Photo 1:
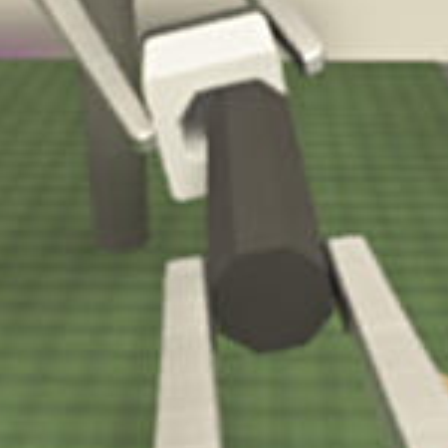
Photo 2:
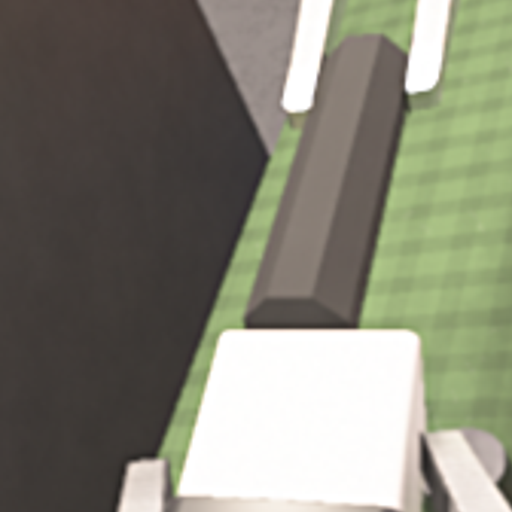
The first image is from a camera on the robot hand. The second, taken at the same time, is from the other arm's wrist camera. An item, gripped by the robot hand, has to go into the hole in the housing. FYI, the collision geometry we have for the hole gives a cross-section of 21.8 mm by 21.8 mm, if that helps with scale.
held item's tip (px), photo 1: [249, 120]
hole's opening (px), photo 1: [223, 128]
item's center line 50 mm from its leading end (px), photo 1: [260, 210]
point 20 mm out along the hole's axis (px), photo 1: [228, 157]
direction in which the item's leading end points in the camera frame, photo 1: [-0.02, -0.54, 0.84]
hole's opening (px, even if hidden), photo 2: [328, 395]
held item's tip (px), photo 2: [297, 336]
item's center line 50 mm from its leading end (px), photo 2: [342, 169]
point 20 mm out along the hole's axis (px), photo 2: [342, 317]
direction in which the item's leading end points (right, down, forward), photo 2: [-0.24, 0.81, -0.53]
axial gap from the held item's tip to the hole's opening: 10.8 mm
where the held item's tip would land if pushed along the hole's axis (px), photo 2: [288, 379]
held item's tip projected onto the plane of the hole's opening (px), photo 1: [245, 105]

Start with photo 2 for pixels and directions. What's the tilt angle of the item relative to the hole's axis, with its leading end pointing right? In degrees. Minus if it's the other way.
-2.2

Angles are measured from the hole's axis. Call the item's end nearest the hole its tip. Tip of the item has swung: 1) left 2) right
1

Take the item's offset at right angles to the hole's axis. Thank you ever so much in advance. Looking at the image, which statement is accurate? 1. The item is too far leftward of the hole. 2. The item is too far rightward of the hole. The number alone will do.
1
